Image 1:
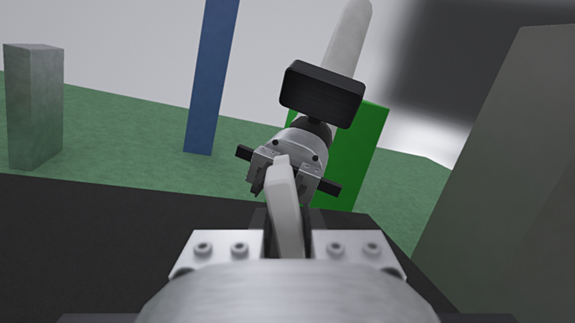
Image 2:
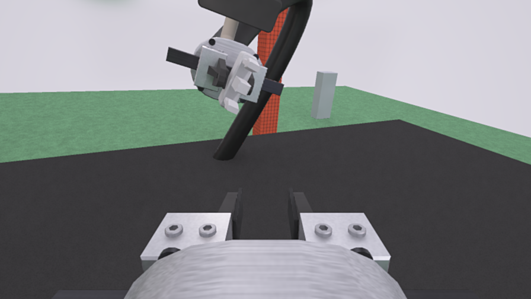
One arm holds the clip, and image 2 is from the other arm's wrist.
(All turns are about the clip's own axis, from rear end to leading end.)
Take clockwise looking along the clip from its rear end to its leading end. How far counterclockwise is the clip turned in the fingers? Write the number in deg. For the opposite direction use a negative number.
+10

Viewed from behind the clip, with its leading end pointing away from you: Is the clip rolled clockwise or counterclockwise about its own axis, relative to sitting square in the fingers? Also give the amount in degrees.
counterclockwise, 10 degrees

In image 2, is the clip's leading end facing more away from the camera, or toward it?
toward
